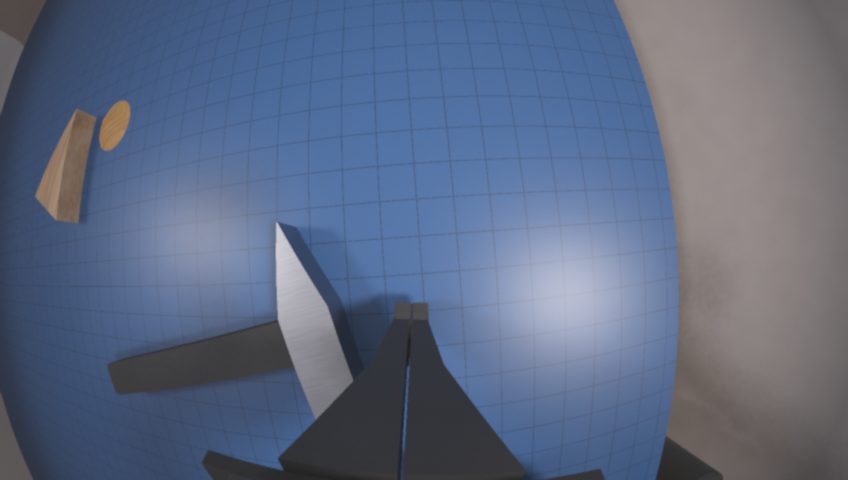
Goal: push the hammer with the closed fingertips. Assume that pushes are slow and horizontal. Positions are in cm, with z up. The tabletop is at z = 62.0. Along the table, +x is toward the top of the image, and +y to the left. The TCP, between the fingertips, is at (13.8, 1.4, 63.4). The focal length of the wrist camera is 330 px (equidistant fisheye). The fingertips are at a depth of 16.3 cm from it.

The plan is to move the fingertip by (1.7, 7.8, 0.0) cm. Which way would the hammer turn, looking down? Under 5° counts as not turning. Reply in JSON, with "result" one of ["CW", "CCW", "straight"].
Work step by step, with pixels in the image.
The push goes from (411, 315) to (266, 279).
In the image, it goes mostly left.
The center of mass is at (305, 343).
The push's line passes above the center of mass.
Pushing left, above the center of mass, turns it counterclockwise.
Answer: {"result": "CCW"}

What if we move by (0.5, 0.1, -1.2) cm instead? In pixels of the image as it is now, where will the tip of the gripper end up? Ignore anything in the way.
(410, 302)
